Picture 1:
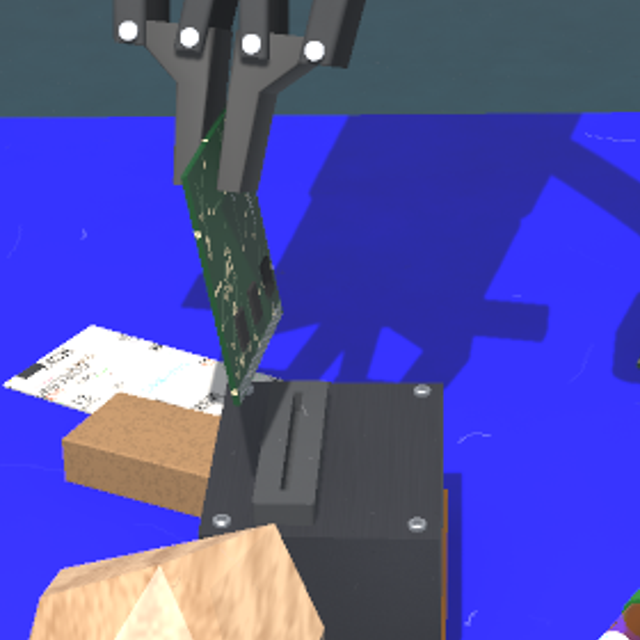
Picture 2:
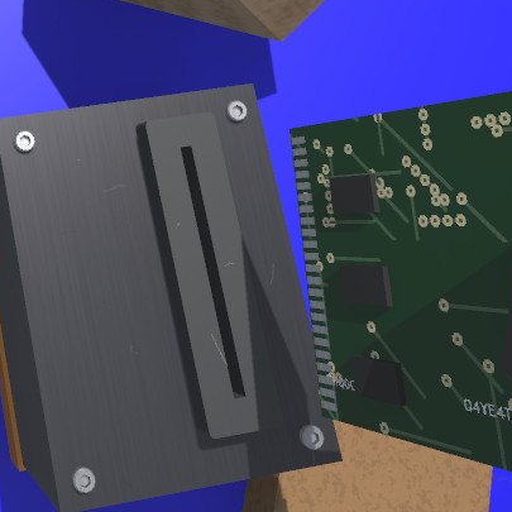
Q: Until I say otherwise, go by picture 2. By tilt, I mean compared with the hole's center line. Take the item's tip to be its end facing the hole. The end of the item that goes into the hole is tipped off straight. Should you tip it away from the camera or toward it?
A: away
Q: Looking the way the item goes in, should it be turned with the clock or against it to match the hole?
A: Against it
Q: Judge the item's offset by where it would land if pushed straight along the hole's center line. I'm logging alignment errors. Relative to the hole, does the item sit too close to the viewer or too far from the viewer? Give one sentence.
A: It sits too far from the viewer.
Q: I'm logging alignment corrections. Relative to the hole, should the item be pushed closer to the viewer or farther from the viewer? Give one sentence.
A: It should be pushed closer to the viewer.
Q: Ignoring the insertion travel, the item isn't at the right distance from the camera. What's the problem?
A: It's too far from the camera.
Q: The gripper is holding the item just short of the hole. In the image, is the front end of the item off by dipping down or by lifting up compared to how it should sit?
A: down
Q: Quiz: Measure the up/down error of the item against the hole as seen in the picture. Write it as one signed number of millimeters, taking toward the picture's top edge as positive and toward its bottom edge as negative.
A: +2.3 mm
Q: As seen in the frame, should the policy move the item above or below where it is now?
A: Below
